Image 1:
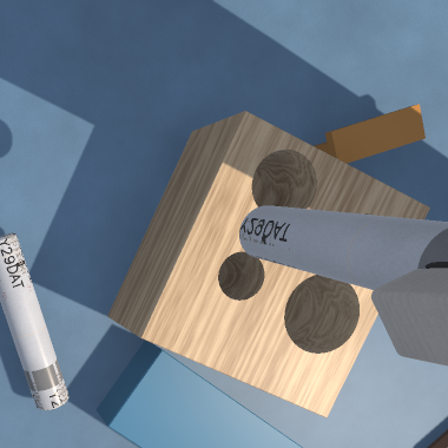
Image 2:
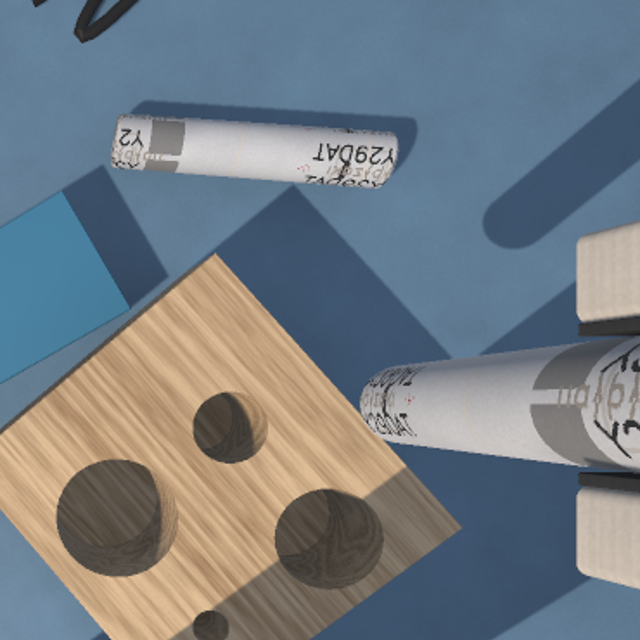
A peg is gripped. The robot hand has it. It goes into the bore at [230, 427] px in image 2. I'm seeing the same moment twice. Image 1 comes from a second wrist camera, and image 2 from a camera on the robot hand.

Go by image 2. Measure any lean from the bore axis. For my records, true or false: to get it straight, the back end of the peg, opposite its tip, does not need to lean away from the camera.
False

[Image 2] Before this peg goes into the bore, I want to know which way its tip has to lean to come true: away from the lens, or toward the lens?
Toward the lens

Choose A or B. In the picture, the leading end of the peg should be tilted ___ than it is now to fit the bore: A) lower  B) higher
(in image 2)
B

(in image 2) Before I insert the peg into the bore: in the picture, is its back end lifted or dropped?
Lifted

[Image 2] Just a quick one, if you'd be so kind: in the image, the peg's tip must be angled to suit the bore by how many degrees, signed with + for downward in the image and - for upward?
-2°

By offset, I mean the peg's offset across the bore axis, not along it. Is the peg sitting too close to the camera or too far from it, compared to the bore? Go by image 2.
Too far

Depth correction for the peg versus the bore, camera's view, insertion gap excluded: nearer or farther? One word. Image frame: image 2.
nearer

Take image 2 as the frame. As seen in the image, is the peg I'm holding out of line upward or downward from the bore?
upward

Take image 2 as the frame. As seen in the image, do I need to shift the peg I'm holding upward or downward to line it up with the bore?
downward

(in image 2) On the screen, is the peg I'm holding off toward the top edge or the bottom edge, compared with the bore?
top
